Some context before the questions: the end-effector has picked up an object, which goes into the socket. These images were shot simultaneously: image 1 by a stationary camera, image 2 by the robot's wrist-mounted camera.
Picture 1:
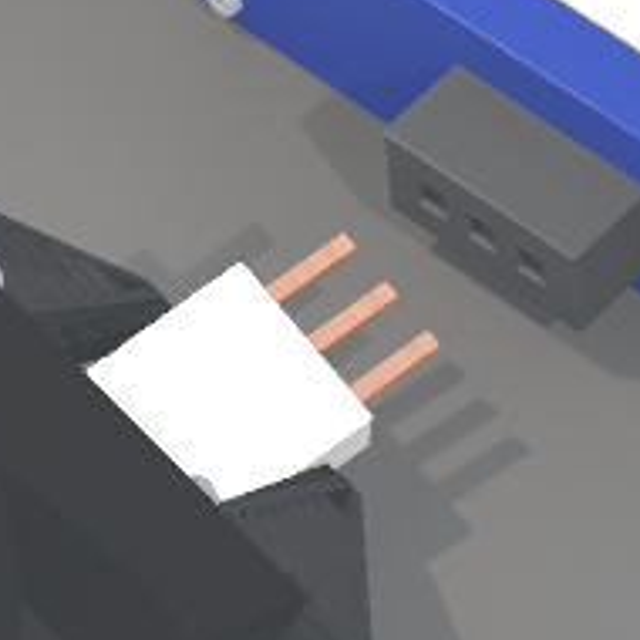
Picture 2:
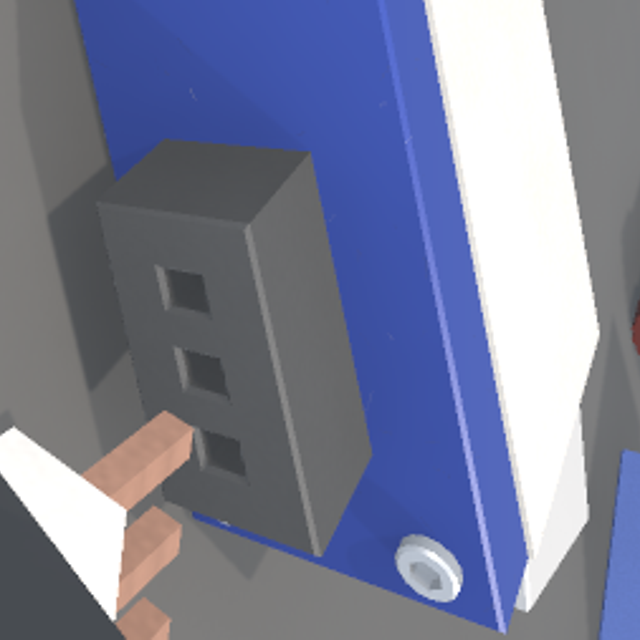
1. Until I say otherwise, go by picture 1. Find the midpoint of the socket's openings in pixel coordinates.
[480, 233]

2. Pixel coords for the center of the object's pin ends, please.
[391, 292]

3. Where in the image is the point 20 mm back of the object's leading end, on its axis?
[259, 386]

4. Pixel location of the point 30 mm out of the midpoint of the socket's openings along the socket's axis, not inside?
[315, 386]

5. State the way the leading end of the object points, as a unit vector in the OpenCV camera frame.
[0.75, -0.58, 0.31]

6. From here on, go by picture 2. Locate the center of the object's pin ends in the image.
[165, 529]

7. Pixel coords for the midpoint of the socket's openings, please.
[201, 375]

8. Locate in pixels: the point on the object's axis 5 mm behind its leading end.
[126, 565]

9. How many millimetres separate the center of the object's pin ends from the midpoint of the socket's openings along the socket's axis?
16 mm

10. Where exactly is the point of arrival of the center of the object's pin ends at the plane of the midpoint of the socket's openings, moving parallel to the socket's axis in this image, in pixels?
[256, 393]

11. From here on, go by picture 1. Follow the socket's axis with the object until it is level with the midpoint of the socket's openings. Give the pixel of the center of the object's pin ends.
[480, 209]

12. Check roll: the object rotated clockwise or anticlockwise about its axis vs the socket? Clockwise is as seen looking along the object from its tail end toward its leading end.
Clockwise

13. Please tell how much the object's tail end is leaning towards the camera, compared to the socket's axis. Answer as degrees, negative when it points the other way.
-8

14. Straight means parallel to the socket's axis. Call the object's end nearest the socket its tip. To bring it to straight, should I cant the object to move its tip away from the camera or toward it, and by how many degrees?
Tip away from the camera, 8°

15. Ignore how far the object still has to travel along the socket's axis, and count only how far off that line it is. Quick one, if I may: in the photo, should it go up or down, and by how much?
Down, 2 mm

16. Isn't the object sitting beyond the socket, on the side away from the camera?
No

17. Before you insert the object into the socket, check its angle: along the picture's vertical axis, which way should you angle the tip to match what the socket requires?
Up

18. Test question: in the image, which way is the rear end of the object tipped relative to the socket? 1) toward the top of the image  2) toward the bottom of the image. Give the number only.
1

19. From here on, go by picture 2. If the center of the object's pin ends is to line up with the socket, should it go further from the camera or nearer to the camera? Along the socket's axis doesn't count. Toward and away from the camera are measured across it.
Further
